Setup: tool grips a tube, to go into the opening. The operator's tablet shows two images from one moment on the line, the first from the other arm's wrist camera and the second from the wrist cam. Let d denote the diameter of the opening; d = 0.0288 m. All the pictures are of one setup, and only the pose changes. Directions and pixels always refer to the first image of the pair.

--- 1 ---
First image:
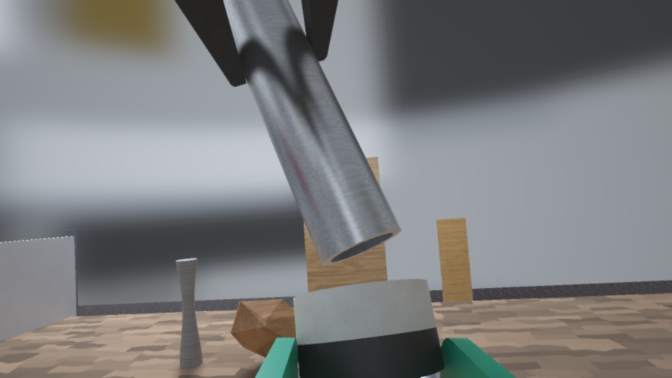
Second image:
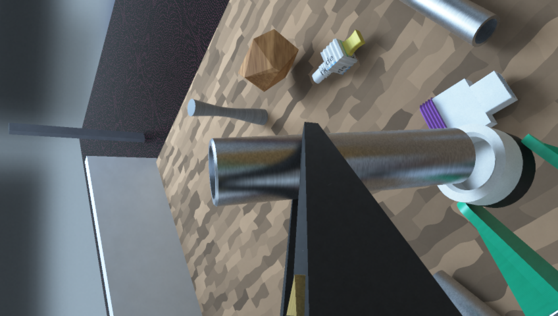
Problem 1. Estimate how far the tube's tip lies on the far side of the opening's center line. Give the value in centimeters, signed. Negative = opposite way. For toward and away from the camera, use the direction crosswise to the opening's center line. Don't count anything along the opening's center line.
-0.1

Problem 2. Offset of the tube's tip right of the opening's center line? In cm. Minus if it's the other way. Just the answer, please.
+0.3

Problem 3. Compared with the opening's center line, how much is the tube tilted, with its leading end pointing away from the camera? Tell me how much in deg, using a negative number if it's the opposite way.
+3.3

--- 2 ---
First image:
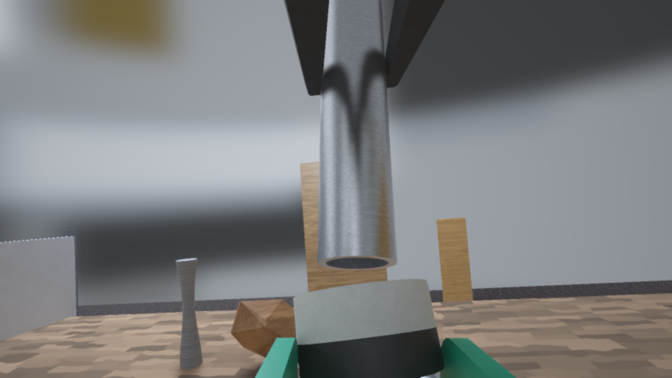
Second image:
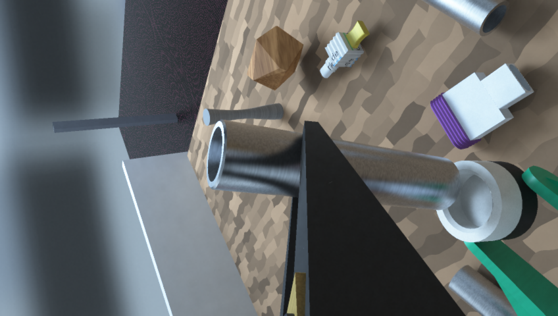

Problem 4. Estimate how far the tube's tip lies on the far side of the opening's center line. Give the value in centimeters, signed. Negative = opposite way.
+1.2

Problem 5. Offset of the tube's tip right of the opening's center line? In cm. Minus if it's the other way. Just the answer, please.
0.0

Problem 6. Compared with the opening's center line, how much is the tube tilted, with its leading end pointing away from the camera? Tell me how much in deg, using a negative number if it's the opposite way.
-1.6
